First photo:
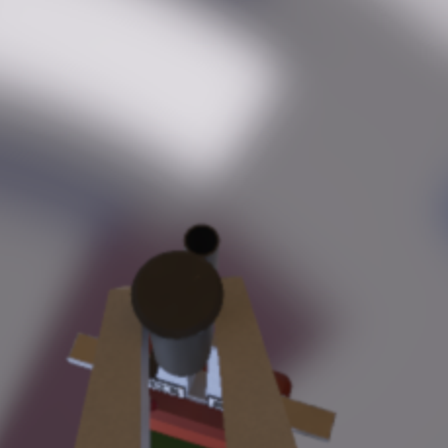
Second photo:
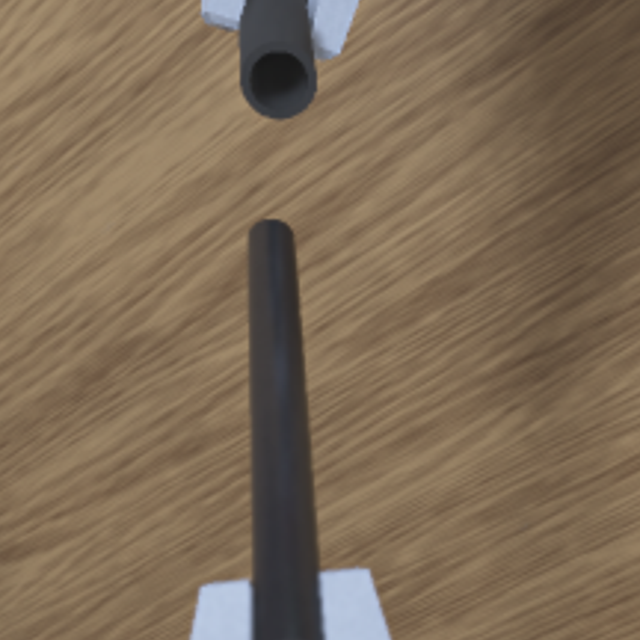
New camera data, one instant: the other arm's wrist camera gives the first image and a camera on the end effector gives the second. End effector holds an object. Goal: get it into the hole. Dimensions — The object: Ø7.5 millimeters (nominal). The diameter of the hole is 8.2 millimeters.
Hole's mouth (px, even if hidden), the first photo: (182,349)
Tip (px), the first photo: (201,240)
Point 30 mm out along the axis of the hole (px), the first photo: (186,382)
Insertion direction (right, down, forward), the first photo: [0.06, -0.36, -0.93]
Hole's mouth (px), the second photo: (279,81)
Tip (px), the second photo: (271,241)
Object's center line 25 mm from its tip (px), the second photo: (275,332)
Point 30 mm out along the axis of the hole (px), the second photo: (287,181)
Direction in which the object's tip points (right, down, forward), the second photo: [-0.09, -0.71, 0.70]
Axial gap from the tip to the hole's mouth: 0.2 cm
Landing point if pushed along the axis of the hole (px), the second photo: (270,235)
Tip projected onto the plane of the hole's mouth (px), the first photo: (201,237)
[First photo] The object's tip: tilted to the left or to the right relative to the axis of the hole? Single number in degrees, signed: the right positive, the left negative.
0
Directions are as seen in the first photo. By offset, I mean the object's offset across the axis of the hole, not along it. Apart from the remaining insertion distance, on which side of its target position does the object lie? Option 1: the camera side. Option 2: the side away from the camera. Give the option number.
2
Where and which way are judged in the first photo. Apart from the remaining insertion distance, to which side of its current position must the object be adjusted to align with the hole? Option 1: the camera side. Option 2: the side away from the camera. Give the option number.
1
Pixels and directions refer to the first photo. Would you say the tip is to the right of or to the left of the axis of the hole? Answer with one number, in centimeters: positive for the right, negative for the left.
0.5
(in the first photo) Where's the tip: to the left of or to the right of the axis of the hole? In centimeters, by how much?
0.5 cm right
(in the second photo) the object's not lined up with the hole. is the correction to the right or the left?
to the right
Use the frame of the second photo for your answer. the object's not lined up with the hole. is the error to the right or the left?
to the left
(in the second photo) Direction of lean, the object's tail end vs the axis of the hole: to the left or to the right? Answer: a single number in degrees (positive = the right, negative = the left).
0
